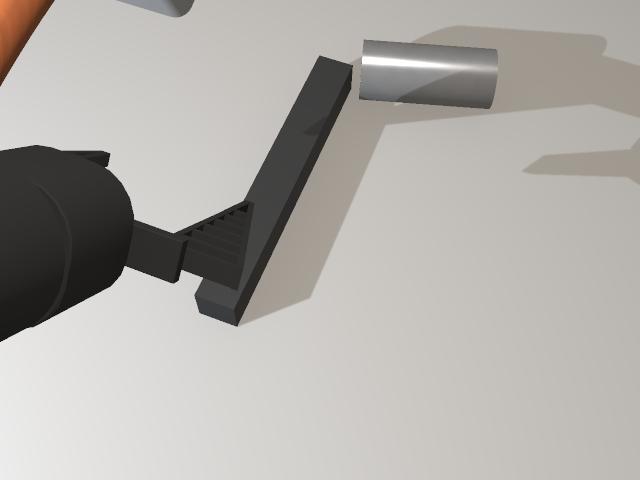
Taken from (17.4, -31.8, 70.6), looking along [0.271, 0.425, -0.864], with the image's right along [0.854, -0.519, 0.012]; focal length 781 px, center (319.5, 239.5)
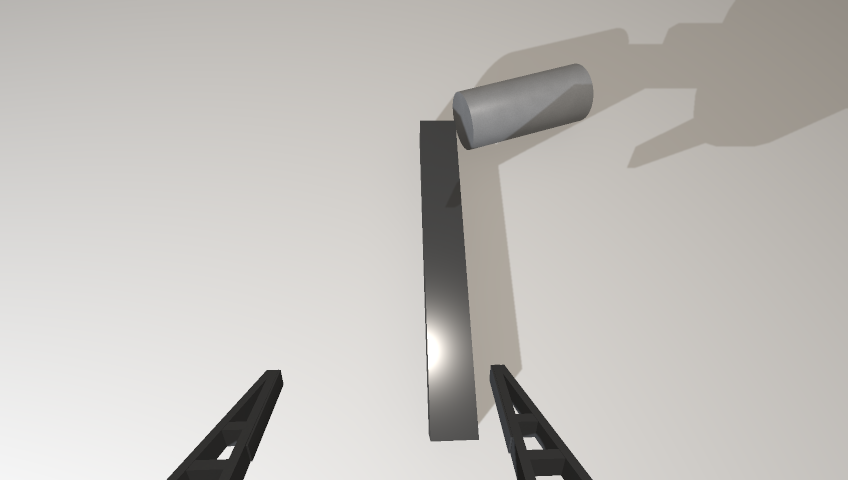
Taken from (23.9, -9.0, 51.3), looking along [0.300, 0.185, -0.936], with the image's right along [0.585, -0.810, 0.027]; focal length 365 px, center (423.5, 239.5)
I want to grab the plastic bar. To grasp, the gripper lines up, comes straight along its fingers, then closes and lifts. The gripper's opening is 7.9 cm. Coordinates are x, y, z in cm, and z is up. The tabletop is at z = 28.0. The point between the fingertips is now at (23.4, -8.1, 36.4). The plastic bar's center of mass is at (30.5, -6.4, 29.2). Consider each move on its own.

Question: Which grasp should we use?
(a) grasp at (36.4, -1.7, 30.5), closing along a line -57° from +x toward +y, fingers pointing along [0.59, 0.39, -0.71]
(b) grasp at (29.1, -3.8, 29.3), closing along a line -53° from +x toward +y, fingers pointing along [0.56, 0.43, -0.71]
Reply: (a)

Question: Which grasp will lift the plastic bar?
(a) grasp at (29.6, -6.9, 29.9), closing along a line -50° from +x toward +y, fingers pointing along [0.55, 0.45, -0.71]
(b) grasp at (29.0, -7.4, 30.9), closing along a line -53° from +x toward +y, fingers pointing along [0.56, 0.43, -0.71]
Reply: (a)

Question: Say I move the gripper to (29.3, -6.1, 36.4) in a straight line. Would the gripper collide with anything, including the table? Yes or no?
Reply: No

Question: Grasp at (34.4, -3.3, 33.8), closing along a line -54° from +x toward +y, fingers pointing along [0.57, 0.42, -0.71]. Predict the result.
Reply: The fingers miss it, and close on air.

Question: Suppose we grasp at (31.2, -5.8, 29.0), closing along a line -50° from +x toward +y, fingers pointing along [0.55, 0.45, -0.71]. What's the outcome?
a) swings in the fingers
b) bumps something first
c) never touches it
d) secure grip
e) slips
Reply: d

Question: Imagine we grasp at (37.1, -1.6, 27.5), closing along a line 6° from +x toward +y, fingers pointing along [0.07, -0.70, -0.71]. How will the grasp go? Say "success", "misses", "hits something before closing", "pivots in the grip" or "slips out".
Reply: hits something before closing

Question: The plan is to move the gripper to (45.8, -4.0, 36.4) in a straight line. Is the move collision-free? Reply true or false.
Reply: true
